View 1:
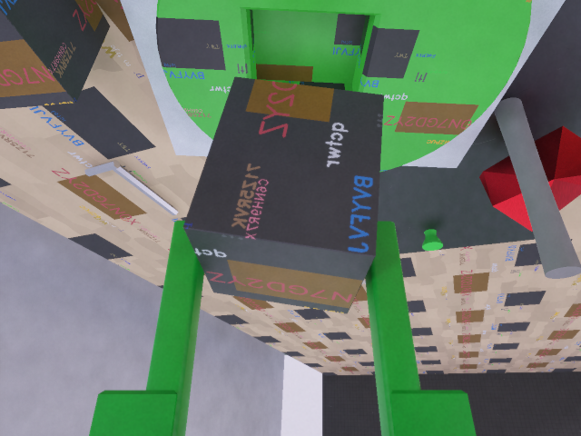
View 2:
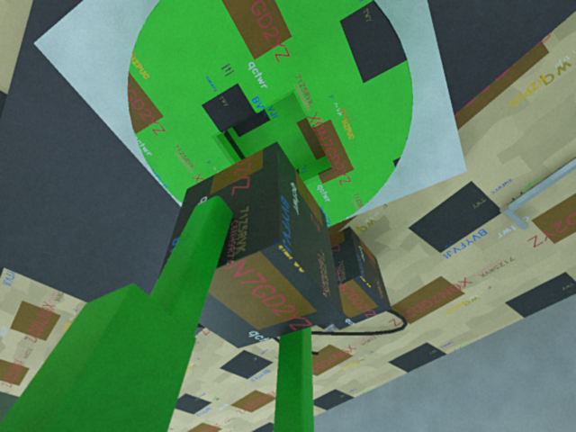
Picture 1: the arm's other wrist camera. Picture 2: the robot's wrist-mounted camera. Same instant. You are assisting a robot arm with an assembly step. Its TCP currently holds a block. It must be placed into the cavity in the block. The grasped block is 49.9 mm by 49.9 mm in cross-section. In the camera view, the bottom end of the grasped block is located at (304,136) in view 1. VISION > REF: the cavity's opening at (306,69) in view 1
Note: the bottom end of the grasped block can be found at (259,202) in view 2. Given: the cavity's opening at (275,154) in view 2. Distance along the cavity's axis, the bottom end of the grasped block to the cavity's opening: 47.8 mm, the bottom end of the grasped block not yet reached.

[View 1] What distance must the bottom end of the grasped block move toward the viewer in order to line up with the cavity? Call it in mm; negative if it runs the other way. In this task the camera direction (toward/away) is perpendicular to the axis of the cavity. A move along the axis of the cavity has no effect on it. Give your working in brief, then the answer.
View 1: leading end at (304,136), cavity at (306,69)
View 2: leading end at (259,202), cavity at (275,154)
Let g be the gap along the axis, d the offset away from view 1's camera, and s the offset to the right in view 1
s ≈ 0.0 mm
In view 1 it looks 24.3 mm out along the axis: 0.63 g + 0.78 d = 24.3
In view 2 it looks 24.5 mm out along the axis: 0.43 g - 0.55 d - 0.71 s = 24.5
Solving: g = 47.6 mm, d = -7.3 mm
So: -7.3

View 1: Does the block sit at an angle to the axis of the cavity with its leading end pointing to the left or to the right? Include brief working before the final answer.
Leading end at (304,136)
50 mm back along its center line: (283,252)
If it were straight, that would be at (301,254)
The difference has a component of 18.4 px to the left
At about 3.1 px/mm, that's 18.4 / 3.1 = 5.9 mm
Its rear end leans asin(5.9 / 50) = 7° that way, so its leading end points to the right
So: Right

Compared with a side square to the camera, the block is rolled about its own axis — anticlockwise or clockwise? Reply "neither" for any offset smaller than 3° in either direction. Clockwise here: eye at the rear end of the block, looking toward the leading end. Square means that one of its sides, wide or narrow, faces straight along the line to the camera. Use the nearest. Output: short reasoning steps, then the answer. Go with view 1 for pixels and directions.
Across its leading end, its midline runs from (241,128) to (369,145)
Square to the camera, that would run from (241,124) to (368,148)
So it's rolled about 5° anticlockwise
So: Anticlockwise
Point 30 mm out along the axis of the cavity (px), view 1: (305,116)
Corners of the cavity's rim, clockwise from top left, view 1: (245,12), (375,18), (353,113), (253,109)
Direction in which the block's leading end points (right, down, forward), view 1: [0.16, -0.85, 0.50]
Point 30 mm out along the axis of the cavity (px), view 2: (273,178)
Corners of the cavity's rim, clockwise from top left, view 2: (215,137), (293,93), (332,169), (261,202)
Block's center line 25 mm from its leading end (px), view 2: (257,238)
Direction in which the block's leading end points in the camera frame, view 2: [-0.03, -0.68, 0.73]
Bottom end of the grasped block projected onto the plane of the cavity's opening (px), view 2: (266,159)
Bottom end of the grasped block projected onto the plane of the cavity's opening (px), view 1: (307,56)

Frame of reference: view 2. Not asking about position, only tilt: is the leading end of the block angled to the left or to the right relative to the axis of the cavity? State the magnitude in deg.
Left, 4°

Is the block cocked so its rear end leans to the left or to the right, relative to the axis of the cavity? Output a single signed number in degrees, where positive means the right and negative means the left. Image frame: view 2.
4

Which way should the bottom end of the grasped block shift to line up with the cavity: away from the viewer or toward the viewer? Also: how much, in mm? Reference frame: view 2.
Toward, 4.6 mm

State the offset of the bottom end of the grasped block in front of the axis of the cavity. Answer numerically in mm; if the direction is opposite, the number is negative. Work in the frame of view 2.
-4.6
